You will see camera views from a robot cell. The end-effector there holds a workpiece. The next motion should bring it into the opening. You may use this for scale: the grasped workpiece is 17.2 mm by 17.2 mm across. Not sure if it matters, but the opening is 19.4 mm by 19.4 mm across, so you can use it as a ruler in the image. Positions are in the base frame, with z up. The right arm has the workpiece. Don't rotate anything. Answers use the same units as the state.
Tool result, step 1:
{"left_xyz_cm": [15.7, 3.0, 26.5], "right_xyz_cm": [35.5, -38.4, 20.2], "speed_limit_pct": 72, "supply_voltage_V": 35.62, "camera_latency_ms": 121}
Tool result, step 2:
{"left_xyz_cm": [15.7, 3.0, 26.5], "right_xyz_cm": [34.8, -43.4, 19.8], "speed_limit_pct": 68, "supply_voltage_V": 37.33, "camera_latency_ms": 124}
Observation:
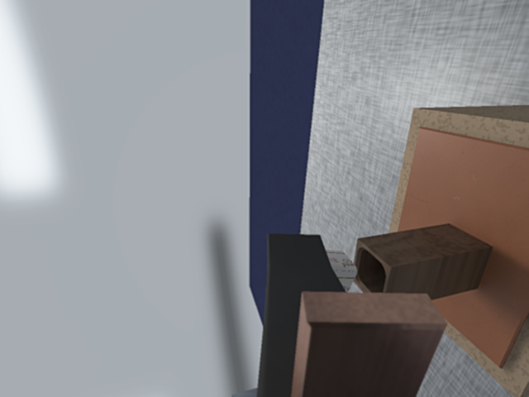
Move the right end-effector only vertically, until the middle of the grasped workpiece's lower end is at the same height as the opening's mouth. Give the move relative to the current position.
[0.0, 0.0, -1.1]
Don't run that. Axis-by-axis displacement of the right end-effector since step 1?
[-0.7, -5.0, -0.4]
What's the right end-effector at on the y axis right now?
-43.4 cm
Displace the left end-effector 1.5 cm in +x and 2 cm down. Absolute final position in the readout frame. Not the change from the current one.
[17.2, 3.0, 24.5]
